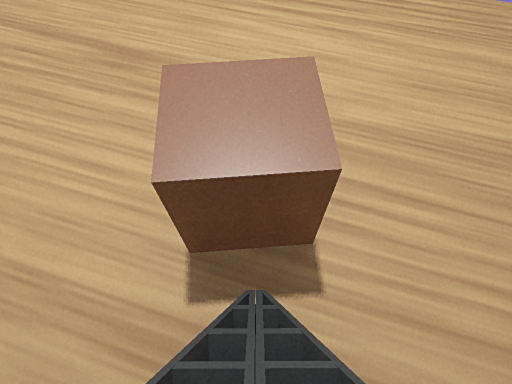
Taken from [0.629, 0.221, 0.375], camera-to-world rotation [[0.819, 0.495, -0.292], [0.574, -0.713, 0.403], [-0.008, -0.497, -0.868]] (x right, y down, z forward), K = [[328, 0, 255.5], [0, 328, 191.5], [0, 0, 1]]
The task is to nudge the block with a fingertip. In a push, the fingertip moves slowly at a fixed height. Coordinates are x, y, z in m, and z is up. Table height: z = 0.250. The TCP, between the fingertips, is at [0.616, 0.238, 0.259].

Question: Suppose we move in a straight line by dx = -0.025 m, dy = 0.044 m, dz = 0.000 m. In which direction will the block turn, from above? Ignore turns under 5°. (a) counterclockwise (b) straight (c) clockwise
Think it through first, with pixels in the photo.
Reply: The push goes from [256, 306] to [267, 180].
In the photo, it goes mostly up.
The center of mass is at [245, 164]. Projected to the push's height, it's at [247, 189].
The push's line passes right of the center of mass.
Pushing up, right of the center of mass, turns it counterclockwise.
Answer: a

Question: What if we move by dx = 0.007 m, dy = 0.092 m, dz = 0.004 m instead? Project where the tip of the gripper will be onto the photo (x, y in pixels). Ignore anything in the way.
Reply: [389, 134]
